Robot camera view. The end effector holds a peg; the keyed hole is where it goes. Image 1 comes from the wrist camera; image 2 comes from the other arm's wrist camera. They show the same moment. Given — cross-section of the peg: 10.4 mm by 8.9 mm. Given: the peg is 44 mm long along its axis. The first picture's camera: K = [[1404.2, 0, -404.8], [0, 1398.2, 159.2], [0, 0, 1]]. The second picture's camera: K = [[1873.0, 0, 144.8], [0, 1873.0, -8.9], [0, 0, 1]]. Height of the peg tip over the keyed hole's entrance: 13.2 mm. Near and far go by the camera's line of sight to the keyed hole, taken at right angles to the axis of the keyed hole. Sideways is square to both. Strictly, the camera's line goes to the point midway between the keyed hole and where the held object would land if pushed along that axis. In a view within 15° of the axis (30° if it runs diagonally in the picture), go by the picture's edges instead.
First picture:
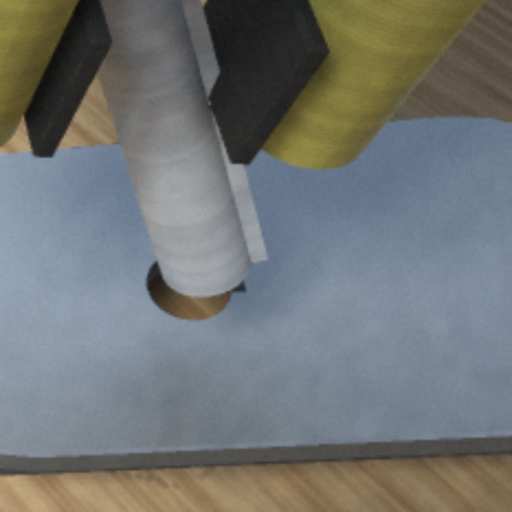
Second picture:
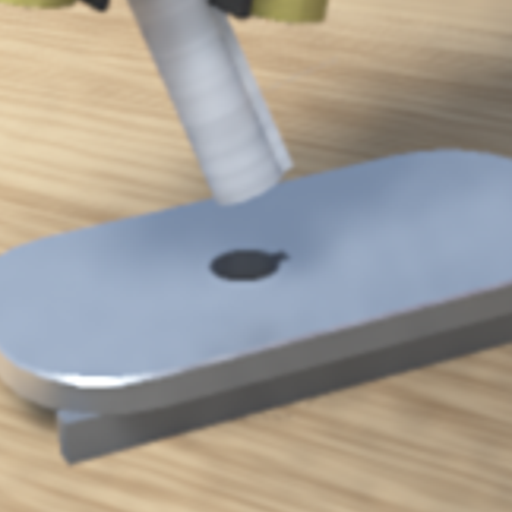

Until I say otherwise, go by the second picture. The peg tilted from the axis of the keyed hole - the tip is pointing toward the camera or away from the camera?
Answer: toward
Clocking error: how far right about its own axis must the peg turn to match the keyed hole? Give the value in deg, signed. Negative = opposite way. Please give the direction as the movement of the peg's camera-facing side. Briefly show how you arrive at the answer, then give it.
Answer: Across its tip, its midline runs from (213, 206) to (284, 167)
Matched to the keyed hole, that would run from (213, 206) to (284, 167)
So it's rolled about 0°
So: 0
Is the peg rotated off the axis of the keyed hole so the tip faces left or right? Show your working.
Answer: Tip at (249, 187)
20 mm back along its center line: (184, 41)
If it were straight, that would be at (241, 34)
The difference has a component of 57.1 px left
At about 8.3 px/mm, that's 57.1 / 8.3 = 6.9 mm
Its tail end leans asin(6.9 / 20) = 20° that way, so its tip points right
So: right
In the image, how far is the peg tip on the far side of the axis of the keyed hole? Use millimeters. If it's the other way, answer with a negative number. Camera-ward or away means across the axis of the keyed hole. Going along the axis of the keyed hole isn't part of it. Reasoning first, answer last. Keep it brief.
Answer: The second picture: tip at (249, 187), keyed hole at (244, 265)
The first picture: tip at (205, 264), keyed hole at (188, 285)
Let g be the gap along the axis, d the offset away from the second picture's camera, and s the offset to the right in the second picture
s ≈ 1.1 mm
In the second picture it looks 9.5 mm out along the axis: 0.89 g + 0.45 d = 9.5
In the first picture it looks 2.6 mm out along the axis: 0.52 g + 0.85 d = 2.6
Solving: g = 13.2 mm, d = -5.0 mm
So: -5.0
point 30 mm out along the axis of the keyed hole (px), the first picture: (231, 132)
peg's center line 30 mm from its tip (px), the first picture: (142, 52)
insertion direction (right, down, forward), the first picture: [0.20, 0.57, 0.80]
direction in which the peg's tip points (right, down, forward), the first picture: [0.44, 0.71, 0.55]
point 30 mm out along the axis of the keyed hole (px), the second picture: (233, 45)
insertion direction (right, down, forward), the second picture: [0.06, 0.95, 0.32]
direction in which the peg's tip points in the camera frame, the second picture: [0.40, 0.90, 0.17]
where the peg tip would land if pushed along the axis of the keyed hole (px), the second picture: (254, 283)
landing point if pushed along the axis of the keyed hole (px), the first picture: (188, 324)
